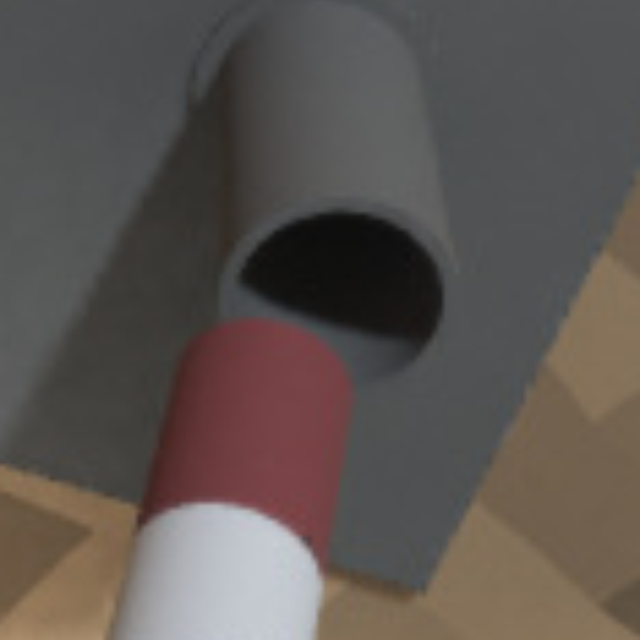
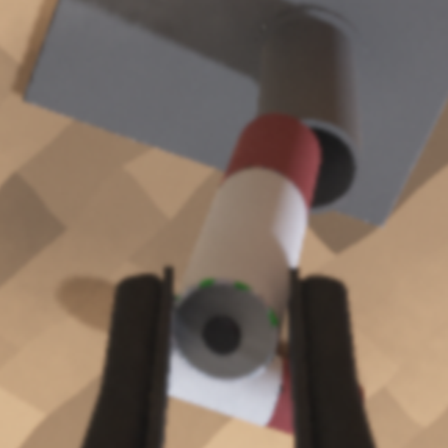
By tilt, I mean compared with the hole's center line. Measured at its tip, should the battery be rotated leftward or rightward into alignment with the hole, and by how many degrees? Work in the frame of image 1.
Leftward, 10°
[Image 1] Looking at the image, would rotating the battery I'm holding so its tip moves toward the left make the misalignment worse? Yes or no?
No
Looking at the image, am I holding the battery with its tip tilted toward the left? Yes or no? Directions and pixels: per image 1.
No
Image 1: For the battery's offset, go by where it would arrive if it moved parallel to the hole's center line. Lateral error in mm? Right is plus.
-6.4 mm
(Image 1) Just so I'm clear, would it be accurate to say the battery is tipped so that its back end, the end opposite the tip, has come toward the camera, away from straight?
No
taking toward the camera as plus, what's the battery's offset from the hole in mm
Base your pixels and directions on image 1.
-4.6 mm
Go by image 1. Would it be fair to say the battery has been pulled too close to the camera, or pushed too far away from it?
pushed
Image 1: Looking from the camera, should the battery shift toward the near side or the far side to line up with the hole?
Near side
